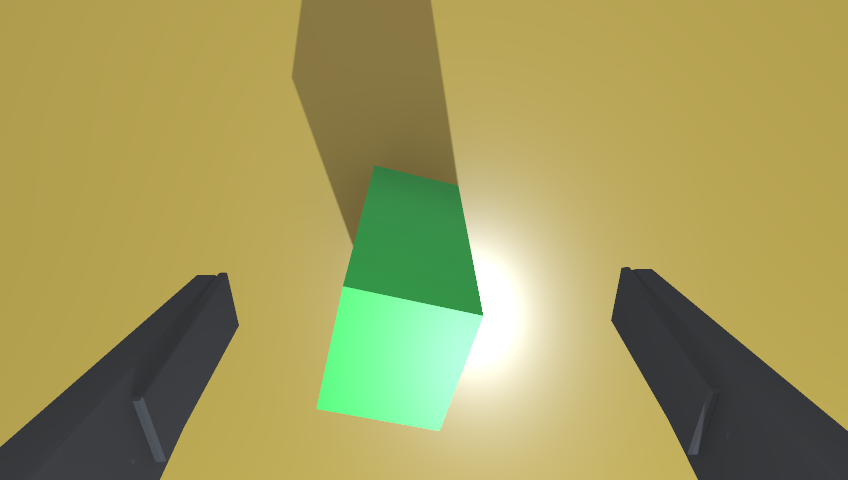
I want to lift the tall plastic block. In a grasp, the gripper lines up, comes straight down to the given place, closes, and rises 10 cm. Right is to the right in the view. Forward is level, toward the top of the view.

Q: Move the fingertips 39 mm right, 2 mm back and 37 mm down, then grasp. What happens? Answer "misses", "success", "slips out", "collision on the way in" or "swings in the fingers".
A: collision on the way in

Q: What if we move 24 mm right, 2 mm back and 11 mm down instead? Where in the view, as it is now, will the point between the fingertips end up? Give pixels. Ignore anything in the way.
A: [519, 277]

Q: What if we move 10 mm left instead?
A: [379, 296]

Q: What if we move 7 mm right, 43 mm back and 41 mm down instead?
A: [444, 333]

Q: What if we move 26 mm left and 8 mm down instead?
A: [319, 277]
